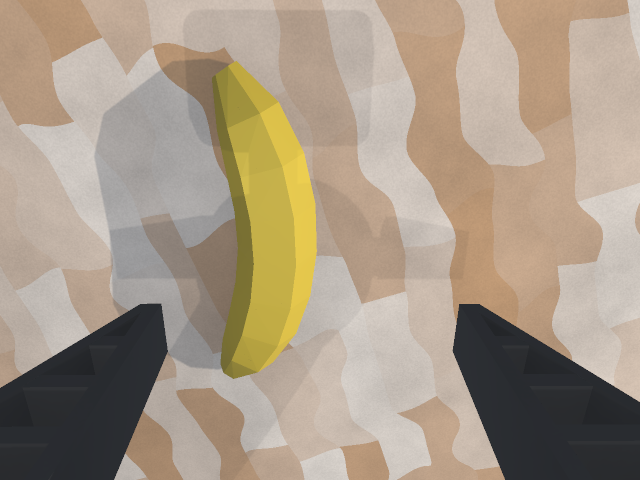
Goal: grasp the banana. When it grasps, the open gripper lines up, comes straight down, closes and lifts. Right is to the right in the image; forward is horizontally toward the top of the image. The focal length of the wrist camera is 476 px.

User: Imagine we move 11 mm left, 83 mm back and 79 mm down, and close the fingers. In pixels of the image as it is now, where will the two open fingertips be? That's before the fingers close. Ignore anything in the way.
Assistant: [214, 387] and [361, 386]

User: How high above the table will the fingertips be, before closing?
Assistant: 14 mm

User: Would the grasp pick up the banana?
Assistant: No
